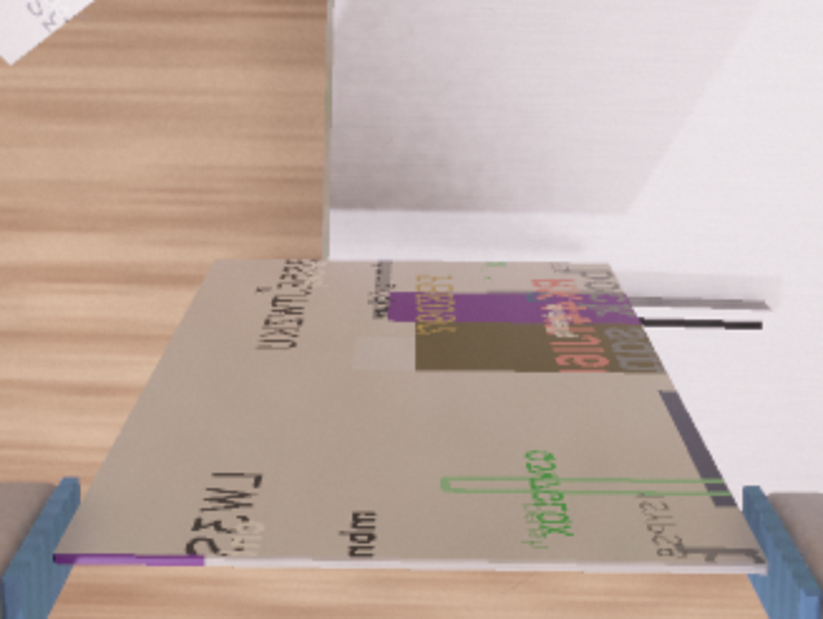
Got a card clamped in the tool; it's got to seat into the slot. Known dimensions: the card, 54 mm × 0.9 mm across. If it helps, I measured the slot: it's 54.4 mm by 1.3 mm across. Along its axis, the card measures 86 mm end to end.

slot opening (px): (566, 319)
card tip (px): (411, 263)
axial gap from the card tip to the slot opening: 0.0029 m
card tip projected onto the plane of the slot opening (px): (411, 258)

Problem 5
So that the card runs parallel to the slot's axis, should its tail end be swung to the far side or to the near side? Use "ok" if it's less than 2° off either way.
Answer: ok

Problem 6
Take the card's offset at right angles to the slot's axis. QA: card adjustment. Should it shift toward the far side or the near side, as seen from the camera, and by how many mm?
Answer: Far side, 12.4 mm

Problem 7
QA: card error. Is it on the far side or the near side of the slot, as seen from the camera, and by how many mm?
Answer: Near side, 12.4 mm

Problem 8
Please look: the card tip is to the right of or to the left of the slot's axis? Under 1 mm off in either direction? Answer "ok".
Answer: left

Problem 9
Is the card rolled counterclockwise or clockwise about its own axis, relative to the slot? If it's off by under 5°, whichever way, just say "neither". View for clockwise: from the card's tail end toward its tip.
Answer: neither

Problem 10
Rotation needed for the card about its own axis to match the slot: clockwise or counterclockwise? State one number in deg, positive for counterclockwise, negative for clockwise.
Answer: -1
